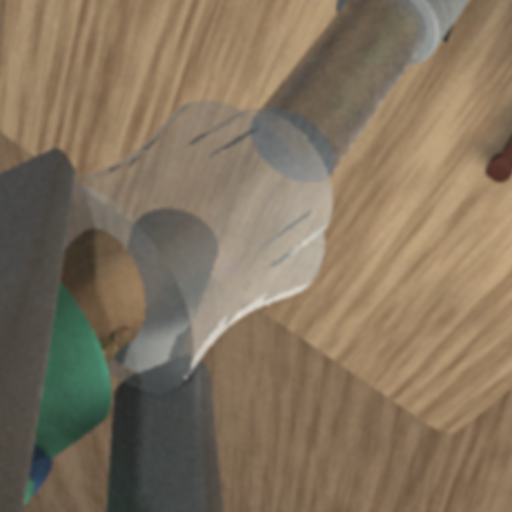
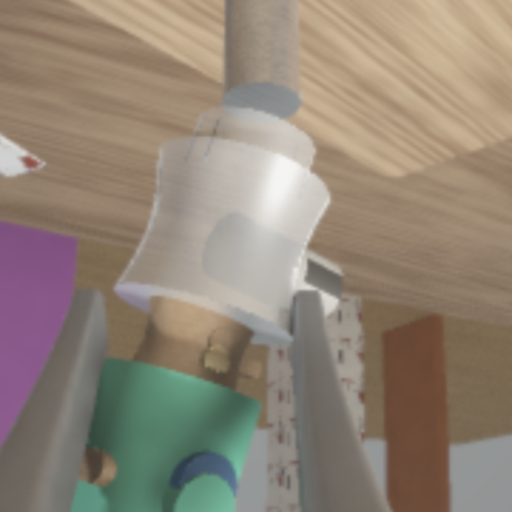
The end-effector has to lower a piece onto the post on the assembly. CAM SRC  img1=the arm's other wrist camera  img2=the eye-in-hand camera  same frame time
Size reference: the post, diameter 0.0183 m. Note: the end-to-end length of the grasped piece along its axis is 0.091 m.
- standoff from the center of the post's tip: 10.0 mm
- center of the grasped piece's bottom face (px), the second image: (256, 135)
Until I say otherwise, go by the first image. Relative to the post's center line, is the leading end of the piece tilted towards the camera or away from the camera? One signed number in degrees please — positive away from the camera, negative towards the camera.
5
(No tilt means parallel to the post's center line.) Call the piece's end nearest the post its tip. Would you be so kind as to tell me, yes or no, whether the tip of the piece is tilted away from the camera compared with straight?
Yes
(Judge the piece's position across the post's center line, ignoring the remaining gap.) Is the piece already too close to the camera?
Yes
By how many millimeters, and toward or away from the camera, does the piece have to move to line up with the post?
2.9 mm away from the camera.
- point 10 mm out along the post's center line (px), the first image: (266, 180)
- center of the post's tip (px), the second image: (261, 103)
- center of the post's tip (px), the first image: (291, 146)
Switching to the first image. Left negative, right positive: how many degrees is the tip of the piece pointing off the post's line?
15°
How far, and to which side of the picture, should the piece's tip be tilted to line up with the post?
15° to the left
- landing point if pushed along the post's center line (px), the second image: (256, 97)
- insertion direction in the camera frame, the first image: [0.55, -0.65, 0.53]
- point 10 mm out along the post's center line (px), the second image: (261, 141)
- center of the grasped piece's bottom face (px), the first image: (274, 175)
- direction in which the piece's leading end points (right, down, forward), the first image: [0.71, -0.43, 0.55]
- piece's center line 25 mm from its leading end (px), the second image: (225, 239)
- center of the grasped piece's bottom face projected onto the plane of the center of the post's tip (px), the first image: (300, 141)
